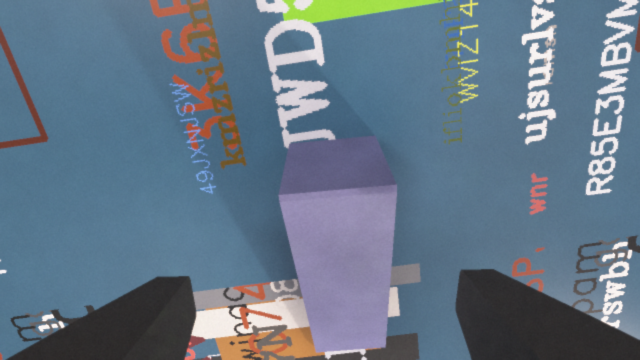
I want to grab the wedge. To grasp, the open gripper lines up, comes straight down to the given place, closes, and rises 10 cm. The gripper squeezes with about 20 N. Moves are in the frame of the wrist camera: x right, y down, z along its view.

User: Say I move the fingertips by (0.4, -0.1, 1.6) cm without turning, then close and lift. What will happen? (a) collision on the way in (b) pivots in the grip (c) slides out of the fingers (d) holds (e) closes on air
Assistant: e

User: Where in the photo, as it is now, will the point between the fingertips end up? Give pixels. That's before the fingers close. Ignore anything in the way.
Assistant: (337, 273)
